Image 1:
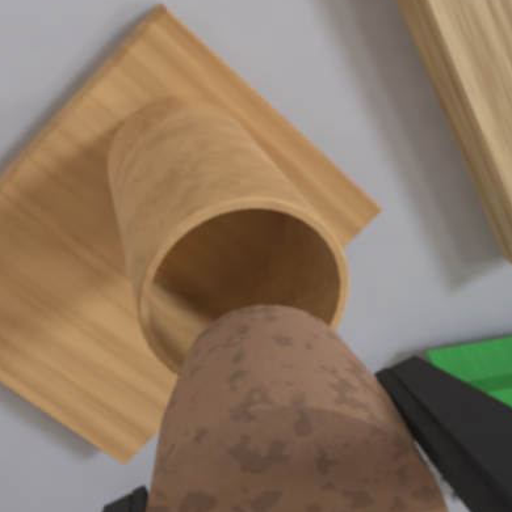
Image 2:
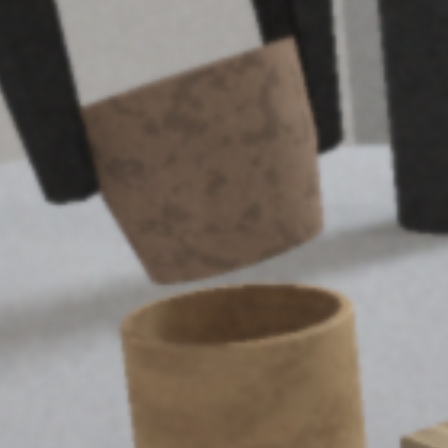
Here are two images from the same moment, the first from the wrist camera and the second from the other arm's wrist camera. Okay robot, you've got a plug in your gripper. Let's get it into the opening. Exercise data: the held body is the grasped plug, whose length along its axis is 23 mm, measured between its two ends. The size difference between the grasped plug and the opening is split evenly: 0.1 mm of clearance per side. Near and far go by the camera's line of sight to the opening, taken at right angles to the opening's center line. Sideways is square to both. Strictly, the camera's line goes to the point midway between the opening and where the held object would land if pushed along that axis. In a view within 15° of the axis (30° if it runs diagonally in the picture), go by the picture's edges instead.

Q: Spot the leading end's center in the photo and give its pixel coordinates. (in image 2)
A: (236, 251)

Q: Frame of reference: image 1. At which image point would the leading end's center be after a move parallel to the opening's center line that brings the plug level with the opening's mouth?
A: (248, 338)

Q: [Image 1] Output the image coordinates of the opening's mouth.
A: (245, 298)

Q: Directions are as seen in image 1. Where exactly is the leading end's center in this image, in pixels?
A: (268, 383)

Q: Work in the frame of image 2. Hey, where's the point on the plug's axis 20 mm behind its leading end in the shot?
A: (187, 100)

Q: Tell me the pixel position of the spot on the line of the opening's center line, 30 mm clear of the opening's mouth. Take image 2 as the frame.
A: (210, 87)

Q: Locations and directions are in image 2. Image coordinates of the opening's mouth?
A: (234, 311)

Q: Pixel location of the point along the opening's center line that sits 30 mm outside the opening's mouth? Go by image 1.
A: (329, 467)

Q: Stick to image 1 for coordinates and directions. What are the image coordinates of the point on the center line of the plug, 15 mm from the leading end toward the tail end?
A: (283, 472)

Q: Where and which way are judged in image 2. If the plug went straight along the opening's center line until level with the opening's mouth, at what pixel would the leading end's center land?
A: (244, 324)

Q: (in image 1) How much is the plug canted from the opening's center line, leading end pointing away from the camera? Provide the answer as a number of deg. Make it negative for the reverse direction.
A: +7.1

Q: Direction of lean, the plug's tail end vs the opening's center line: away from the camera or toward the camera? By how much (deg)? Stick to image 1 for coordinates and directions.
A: Toward, 7.1°

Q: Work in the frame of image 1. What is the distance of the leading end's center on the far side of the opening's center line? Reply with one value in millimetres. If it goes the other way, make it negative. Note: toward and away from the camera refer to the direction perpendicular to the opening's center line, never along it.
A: +6

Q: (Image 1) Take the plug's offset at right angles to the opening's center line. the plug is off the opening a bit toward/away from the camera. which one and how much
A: away, 6 mm

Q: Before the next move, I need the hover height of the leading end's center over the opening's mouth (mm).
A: 10 mm

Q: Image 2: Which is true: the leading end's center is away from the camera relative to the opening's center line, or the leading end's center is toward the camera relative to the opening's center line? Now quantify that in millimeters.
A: Toward, 7 mm

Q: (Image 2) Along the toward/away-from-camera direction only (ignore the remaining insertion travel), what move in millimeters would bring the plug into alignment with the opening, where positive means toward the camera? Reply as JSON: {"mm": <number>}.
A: {"mm": -7}
